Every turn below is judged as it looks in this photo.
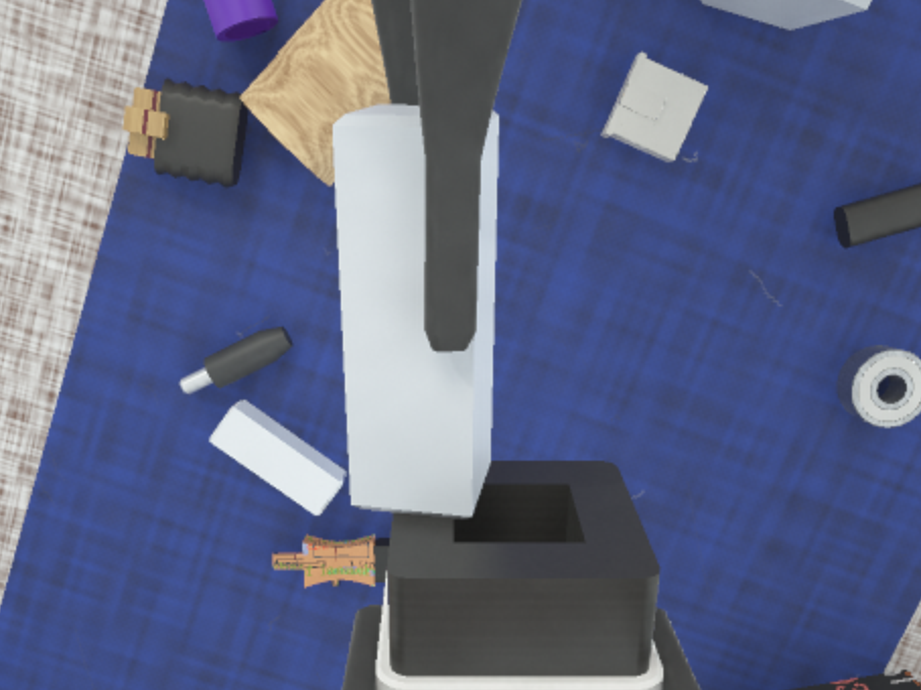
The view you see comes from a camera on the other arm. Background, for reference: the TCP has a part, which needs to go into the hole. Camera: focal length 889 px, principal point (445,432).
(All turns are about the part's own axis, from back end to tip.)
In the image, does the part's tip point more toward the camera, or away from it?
away
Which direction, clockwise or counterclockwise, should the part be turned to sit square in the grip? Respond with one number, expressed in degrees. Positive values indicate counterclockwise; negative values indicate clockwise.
21
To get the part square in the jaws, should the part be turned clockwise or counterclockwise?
counterclockwise
